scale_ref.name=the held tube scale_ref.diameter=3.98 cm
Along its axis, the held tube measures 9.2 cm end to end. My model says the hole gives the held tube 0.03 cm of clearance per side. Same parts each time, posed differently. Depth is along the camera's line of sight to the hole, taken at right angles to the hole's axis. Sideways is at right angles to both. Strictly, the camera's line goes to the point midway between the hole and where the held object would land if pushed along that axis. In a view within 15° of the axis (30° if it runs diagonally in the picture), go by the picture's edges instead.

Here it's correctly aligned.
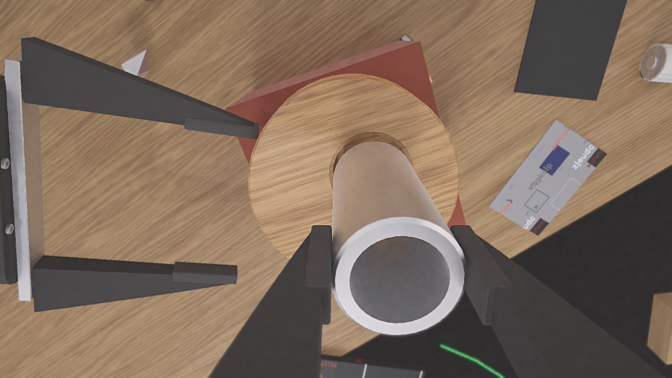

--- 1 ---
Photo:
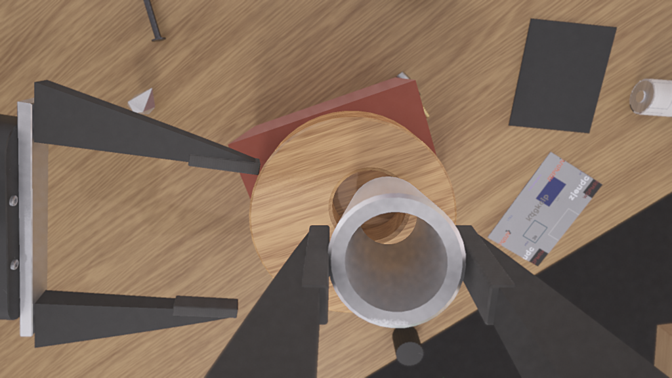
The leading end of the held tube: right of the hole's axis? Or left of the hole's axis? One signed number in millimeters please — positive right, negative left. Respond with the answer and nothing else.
7.6

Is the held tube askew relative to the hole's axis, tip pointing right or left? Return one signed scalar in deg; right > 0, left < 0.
2.0
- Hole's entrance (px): (369, 207)
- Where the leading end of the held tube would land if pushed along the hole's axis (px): (384, 207)

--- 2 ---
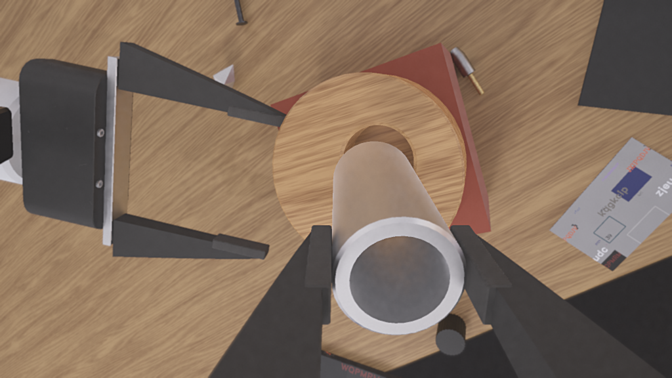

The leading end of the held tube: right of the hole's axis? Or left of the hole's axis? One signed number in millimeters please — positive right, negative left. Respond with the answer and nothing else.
4.2

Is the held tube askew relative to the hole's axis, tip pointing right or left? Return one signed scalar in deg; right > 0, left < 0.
-18.4
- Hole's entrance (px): (376, 161)
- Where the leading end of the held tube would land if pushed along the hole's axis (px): (384, 170)

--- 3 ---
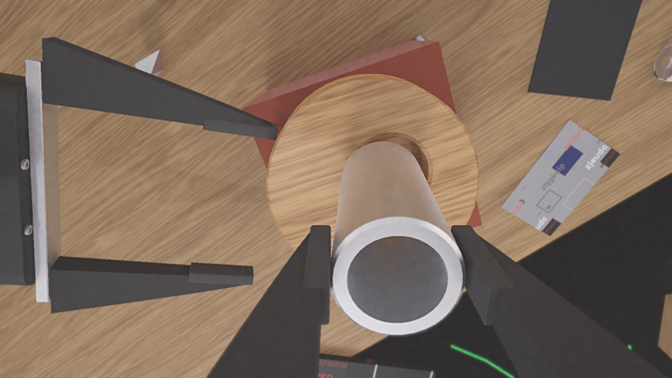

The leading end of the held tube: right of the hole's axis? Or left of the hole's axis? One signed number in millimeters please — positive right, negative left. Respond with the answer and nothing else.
-5.4

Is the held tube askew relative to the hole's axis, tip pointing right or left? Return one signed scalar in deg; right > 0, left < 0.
2.8
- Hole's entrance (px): (390, 174)
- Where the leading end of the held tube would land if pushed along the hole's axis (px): (379, 174)

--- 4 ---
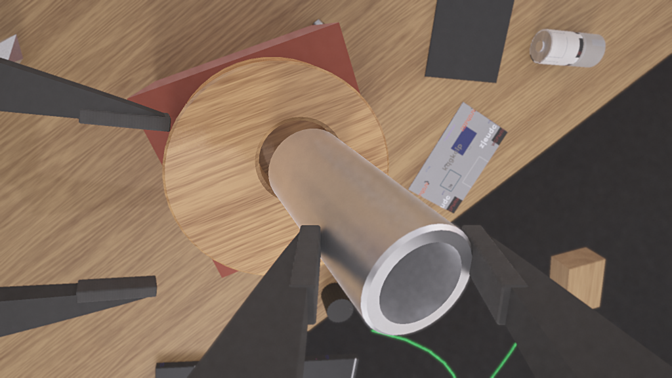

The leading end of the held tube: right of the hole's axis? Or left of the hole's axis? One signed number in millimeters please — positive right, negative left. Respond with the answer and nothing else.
1.8

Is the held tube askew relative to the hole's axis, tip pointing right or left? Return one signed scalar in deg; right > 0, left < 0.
-7.6
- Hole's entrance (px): (300, 161)
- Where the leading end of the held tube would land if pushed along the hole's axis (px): (305, 162)

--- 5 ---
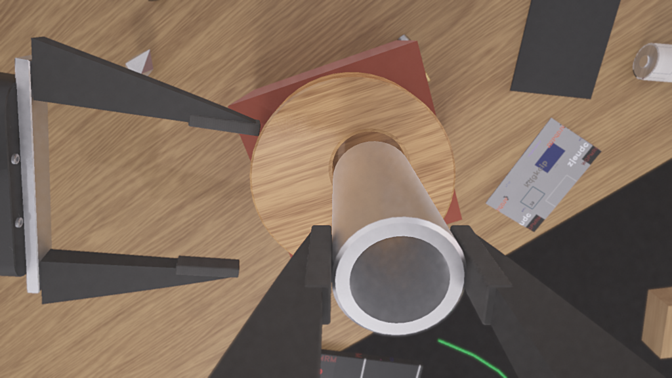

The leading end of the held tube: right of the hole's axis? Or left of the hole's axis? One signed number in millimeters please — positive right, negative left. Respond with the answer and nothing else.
0.1

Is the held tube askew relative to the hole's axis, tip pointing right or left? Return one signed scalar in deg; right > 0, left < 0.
-0.1
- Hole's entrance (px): (369, 169)
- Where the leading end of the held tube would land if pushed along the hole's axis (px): (369, 169)

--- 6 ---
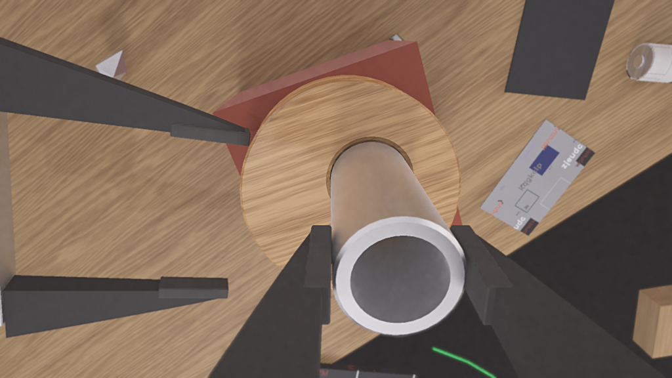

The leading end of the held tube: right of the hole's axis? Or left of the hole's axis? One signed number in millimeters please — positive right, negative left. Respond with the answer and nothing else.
-0.1

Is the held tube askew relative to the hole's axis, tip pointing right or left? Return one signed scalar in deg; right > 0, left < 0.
2.1
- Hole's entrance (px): (370, 180)
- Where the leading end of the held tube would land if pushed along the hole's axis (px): (370, 180)

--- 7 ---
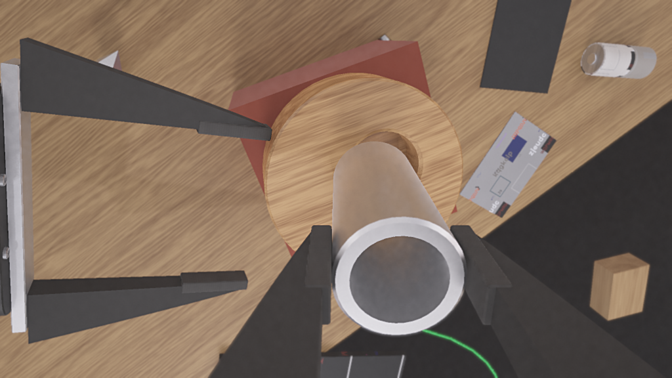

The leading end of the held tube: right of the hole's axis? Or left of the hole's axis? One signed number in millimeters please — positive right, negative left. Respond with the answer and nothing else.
-12.0

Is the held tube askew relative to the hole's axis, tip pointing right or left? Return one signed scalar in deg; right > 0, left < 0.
11.0
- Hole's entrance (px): (384, 168)
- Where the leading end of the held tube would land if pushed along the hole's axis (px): (363, 169)
